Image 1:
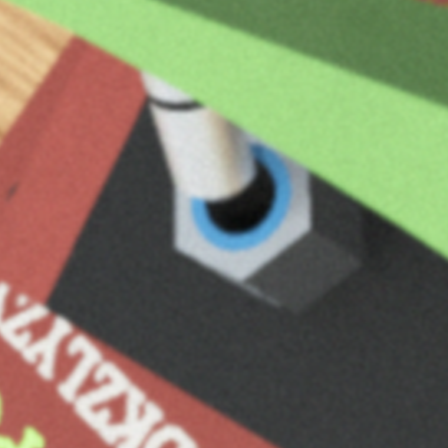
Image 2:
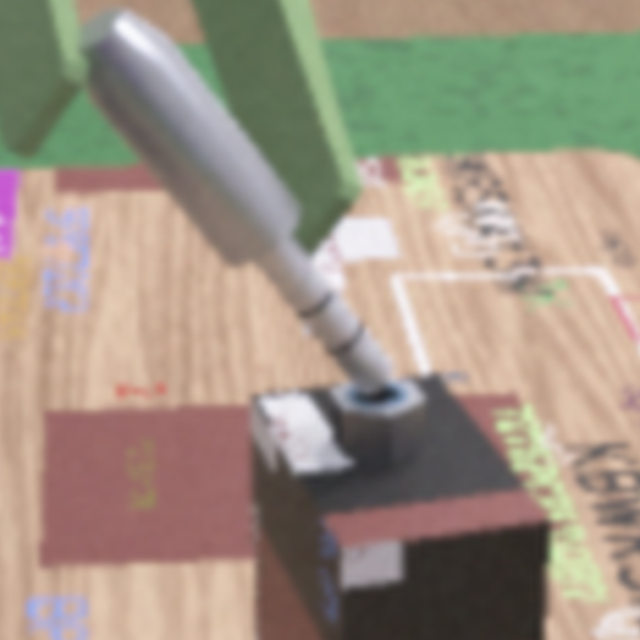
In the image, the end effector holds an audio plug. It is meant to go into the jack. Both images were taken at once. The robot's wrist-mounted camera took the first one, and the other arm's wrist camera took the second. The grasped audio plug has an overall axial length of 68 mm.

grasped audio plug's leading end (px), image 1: [217, 182]
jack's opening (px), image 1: [240, 196]
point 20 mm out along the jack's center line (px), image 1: [88, 98]
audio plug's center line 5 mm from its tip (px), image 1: [201, 130]
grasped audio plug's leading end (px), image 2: [378, 381]
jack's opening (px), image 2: [377, 394]
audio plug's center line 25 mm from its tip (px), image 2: [280, 258]
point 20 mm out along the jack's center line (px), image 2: [378, 264]
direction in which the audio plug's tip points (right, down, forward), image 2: [0.55, 0.70, 0.45]
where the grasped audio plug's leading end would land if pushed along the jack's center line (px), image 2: [378, 396]
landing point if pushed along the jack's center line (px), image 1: [234, 194]
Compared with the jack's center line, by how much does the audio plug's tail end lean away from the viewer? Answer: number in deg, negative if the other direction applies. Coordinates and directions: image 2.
-13
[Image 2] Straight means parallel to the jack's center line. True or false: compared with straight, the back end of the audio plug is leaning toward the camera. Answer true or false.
true
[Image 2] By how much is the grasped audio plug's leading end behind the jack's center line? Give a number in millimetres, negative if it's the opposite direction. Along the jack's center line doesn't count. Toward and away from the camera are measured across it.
-1
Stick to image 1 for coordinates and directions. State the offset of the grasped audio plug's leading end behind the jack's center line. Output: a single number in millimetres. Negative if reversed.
1
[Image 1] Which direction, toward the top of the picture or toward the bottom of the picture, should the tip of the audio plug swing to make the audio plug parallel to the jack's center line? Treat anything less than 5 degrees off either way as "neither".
up
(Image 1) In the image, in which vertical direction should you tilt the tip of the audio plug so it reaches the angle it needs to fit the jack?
Up
